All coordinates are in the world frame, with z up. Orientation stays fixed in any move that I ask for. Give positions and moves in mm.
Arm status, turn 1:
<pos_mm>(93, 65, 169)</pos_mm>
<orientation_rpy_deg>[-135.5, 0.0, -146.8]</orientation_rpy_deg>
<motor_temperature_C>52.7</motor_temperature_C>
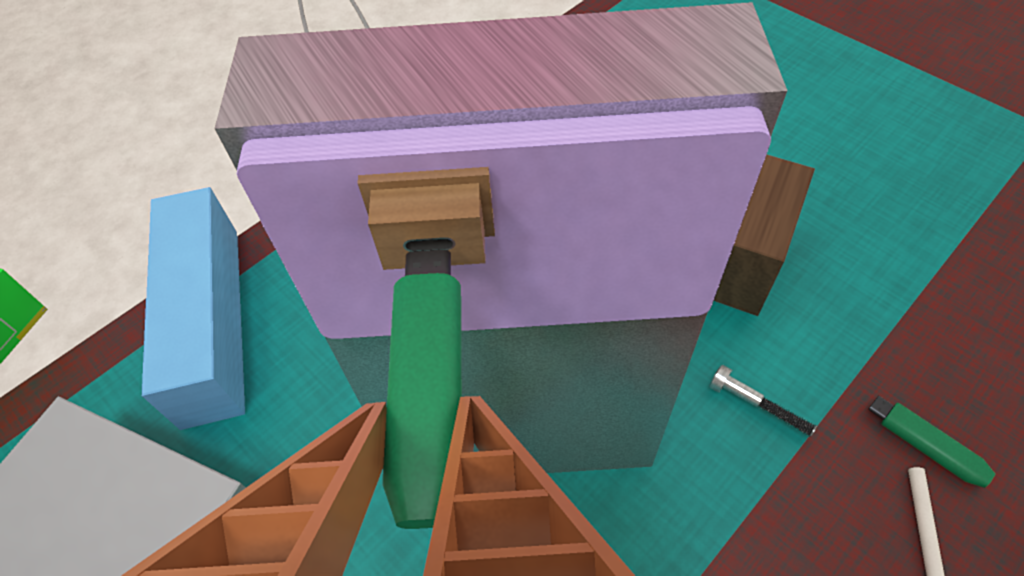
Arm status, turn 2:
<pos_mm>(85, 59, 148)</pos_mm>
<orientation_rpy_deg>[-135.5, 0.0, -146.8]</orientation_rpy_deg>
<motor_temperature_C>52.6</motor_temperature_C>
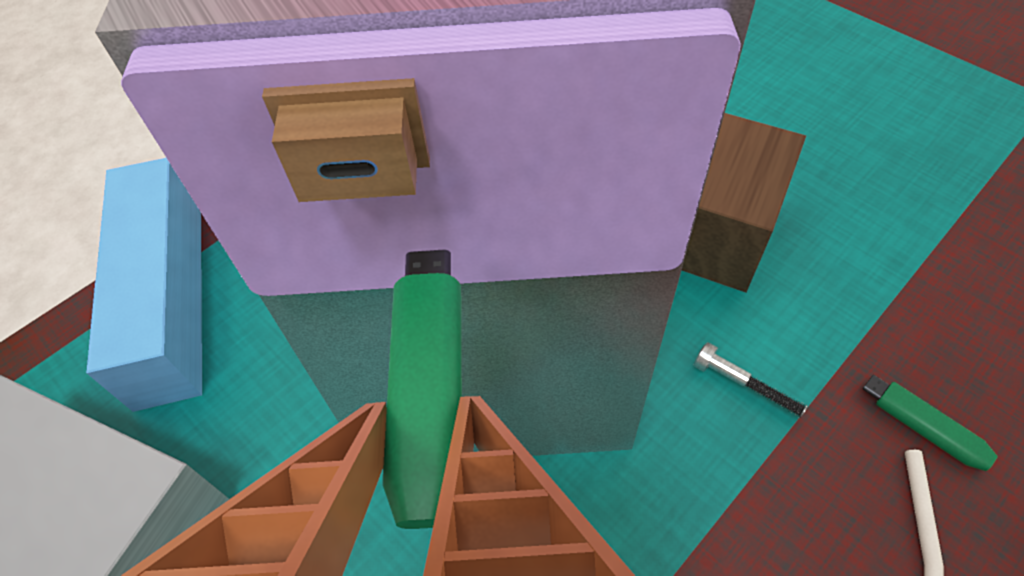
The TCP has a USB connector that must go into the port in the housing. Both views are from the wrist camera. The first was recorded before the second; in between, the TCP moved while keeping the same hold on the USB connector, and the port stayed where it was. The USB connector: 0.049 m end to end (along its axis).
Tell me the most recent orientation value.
[-135.5, 0.0, -146.8]
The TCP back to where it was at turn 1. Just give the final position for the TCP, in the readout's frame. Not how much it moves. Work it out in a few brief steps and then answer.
Now at (85, 59, 148)
Move by (8, 6, 21)
x: 85 + 8 = 93
y: 59 + 6 = 65
z: 148 + 21 = 169
Answer: (93, 65, 169)
